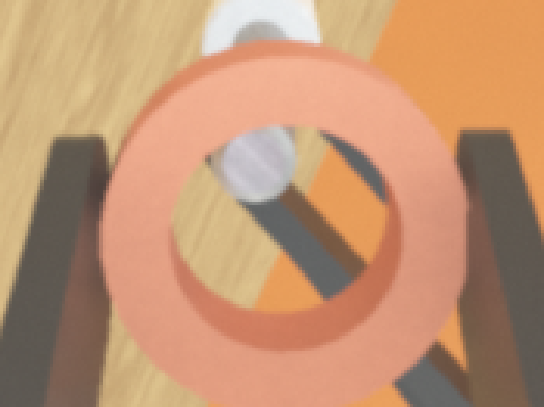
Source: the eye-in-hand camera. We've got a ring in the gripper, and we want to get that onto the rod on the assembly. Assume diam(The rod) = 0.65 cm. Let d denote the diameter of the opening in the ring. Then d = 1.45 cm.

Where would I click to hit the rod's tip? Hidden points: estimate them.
(253, 162)
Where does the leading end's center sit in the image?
(279, 208)
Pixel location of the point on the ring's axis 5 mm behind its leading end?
(283, 227)
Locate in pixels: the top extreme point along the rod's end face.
(253, 132)
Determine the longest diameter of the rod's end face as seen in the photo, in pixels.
62 px
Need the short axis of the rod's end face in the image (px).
61 px
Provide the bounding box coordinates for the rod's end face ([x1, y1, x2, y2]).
[222, 132, 284, 192]
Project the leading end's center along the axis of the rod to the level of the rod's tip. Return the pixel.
(278, 163)
